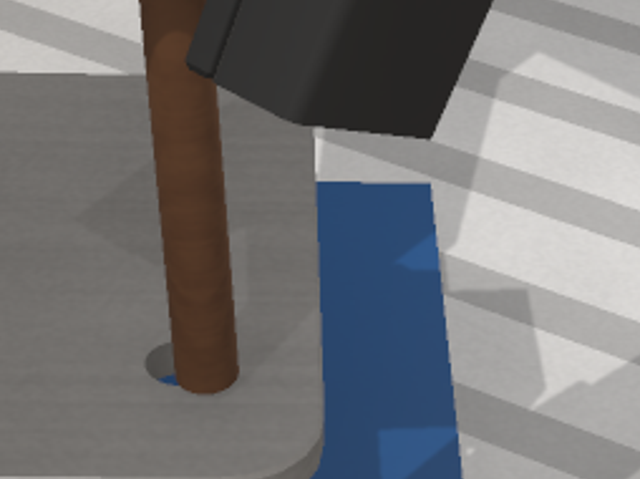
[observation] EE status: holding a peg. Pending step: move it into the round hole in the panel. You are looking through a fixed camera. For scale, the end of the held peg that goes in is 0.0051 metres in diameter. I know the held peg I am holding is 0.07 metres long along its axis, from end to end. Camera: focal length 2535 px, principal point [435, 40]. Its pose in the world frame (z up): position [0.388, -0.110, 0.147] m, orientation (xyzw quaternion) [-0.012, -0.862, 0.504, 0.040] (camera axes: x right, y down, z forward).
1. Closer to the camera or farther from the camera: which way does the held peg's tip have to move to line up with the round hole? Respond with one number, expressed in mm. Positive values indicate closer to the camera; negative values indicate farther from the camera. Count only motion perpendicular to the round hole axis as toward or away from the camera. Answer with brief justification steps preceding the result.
Bottom at [207, 377], round hole at [182, 363]
Gap along the axis ≈ 0.4 mm
Pushed straight in, it lands at [207, 381]
Its miss has a component of 18.0 px closer to the camera
Scale that way ≈ 7.58 px/mm
Offset = 18.0 / 7.58 = 2.4 mm
Answer: -2.4
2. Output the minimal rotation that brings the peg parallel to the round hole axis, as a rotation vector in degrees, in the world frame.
[4, -4, 0]
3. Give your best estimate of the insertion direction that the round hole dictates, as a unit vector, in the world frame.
[0.00, 0.00, -1.00]
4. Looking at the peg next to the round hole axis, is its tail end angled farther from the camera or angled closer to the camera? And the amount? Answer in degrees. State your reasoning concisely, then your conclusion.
Bottom at [207, 377]
30 mm back along its center line: [180, 63]
If it were straight, that would be at [212, 48]
The difference has a component of 13.2 px closer to the camera
At about 6.79 px/mm, that's 13.2 / 6.79 = 1.9 mm
Its tail end leans asin(1.9 / 30) = 4° that way, so its bottom points farther from the camera
Answer: 4 degrees closer
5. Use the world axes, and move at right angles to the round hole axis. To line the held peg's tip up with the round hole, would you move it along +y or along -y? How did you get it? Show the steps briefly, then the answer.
Move right ≈ -2.0 mm, along [-1.00, -0.01, 0.00]
Move farther from the camera ≈ 2.4 mm, along [0.01, -1.00, 0.00]
y: -2.0 × -0.01 + 2.4 × -1.0 = -2.4 mm
Answer: -y
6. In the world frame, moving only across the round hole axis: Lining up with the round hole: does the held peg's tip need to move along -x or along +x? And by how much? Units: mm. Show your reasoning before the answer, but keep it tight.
Move right ≈ -2.0 mm, along [-1.00, -0.01, 0.00]
Move farther from the camera ≈ 2.4 mm, along [0.01, -1.00, 0.00]
x: -2.0 × -1.0 + 2.4 × 0.01 = 2.0 mm
Answer: 2.0 mm +x
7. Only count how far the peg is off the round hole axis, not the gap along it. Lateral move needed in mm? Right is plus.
-2.0 mm
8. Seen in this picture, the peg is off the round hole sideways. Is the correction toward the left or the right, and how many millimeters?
Toward the left, 2.0 mm
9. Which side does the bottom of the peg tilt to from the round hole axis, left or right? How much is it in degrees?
5 degrees right
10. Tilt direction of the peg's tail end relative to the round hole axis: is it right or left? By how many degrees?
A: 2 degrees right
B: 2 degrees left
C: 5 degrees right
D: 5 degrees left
D
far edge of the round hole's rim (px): [182, 341]
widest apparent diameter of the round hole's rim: 74 px
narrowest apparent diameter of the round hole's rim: 44 px
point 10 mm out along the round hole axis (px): [183, 259]
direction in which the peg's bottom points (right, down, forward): [0.02, 0.84, 0.55]
